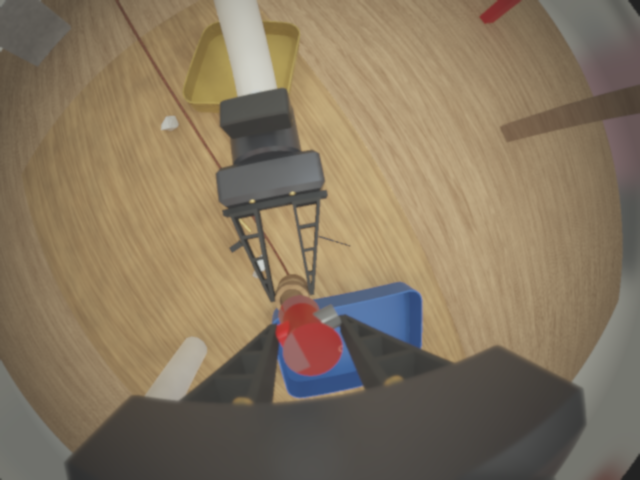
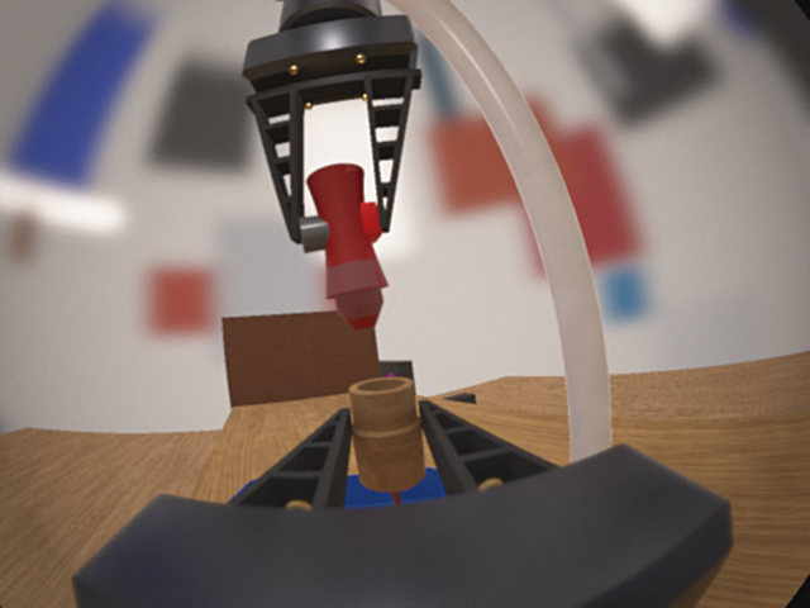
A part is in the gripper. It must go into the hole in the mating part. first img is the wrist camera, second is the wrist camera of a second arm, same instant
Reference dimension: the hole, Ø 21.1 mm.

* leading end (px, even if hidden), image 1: (297, 308)
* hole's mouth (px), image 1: (292, 301)
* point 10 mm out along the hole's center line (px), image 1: (292, 304)
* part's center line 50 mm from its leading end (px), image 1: (306, 334)
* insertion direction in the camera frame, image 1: [-0.06, 0.00, 1.00]
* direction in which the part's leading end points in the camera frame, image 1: [-0.16, 0.01, 0.99]
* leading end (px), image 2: (365, 328)
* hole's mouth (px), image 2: (381, 384)
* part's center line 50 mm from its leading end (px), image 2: (342, 217)
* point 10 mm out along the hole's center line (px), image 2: (378, 362)
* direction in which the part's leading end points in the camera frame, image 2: [0.21, 0.98, -0.04]
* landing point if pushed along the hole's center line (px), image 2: (372, 386)
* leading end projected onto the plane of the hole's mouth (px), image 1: (296, 299)

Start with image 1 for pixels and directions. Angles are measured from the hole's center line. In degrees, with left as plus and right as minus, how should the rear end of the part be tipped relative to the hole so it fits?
+5.8°

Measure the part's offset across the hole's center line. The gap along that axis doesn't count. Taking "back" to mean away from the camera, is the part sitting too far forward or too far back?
too far forward

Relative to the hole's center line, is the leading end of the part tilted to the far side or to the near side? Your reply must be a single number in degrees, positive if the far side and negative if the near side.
0.8

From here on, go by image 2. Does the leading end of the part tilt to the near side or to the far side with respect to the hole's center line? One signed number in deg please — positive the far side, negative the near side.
-0.7

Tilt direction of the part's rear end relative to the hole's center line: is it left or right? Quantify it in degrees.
left, 5.8 deg

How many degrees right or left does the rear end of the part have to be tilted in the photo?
5.8° right.
